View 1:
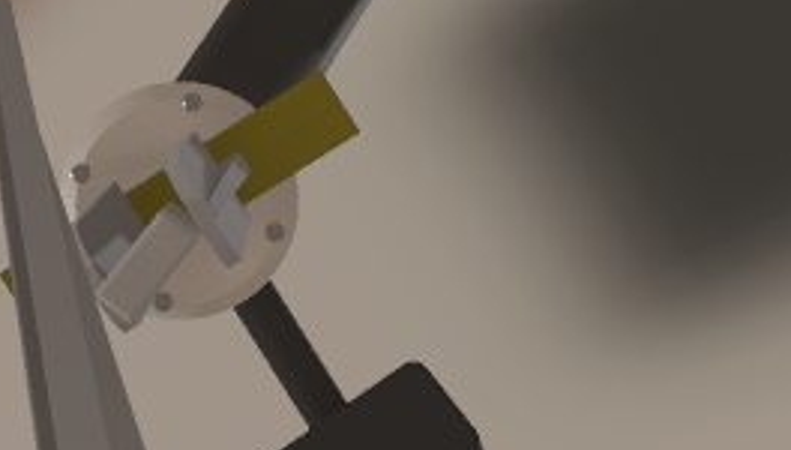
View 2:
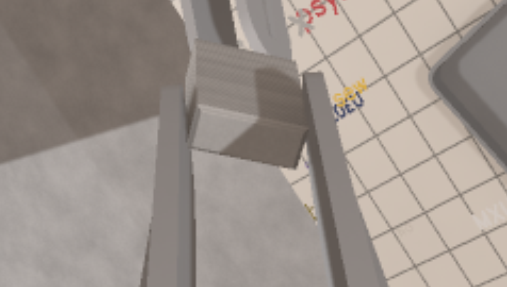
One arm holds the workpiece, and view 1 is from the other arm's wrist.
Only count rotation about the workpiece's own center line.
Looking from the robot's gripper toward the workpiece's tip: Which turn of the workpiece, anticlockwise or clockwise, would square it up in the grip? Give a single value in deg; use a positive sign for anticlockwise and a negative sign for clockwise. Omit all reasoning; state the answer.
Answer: 19.0
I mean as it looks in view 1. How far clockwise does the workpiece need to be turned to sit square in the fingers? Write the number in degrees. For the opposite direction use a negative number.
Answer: 19.0
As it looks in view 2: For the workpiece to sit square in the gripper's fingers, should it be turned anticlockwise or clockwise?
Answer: anticlockwise
